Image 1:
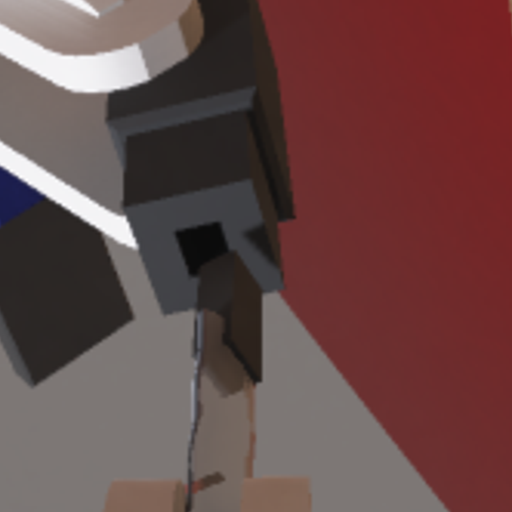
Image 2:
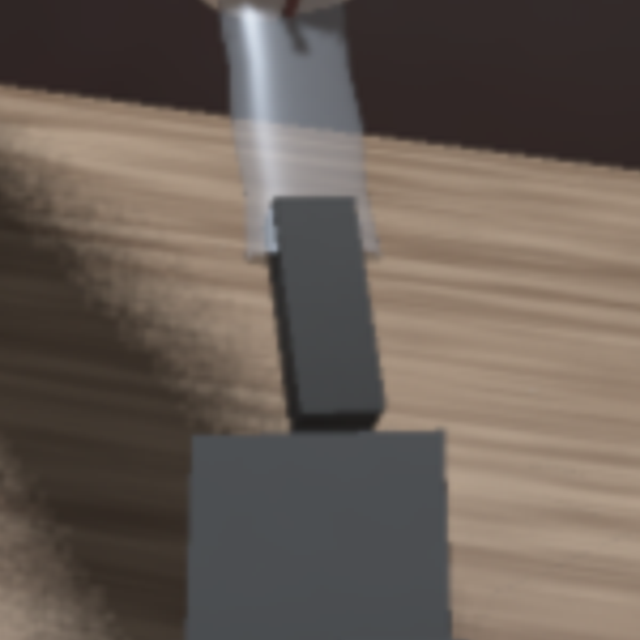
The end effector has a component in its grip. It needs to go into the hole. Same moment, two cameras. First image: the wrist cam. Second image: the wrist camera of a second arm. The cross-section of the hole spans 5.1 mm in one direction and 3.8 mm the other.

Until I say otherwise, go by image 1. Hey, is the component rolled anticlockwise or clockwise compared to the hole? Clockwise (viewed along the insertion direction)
anticlockwise

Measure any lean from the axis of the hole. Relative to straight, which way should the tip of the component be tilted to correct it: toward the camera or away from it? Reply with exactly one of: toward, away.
toward

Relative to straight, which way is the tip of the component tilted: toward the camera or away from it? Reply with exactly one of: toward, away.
away

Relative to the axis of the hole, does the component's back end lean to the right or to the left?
left

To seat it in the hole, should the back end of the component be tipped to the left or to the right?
right
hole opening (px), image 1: (205, 250)
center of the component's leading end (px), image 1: (231, 276)
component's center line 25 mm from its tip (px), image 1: (221, 473)
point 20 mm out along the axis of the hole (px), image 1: (211, 415)
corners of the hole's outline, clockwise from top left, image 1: (175, 231), (219, 222), (234, 267), (191, 277)
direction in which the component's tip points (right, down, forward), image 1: [-0.02, -0.35, 0.94]
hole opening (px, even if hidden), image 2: (326, 475)
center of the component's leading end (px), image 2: (338, 424)
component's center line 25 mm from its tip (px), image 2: (284, 30)
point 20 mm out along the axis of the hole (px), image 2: (327, 141)
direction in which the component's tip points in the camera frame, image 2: [0.15, 0.83, -0.53]
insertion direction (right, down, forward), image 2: [0.03, 0.83, -0.56]
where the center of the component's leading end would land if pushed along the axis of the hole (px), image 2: (338, 489)
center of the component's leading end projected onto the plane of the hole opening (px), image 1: (230, 249)
